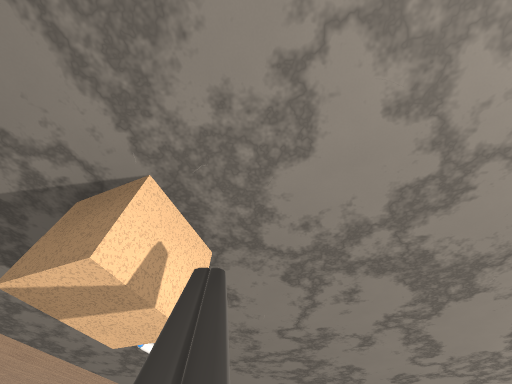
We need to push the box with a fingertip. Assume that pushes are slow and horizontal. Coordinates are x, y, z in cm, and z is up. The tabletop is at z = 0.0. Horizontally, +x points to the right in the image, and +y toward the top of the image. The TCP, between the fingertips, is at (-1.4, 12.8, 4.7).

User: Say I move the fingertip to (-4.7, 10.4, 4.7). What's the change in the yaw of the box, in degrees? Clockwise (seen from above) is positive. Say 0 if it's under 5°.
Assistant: 15
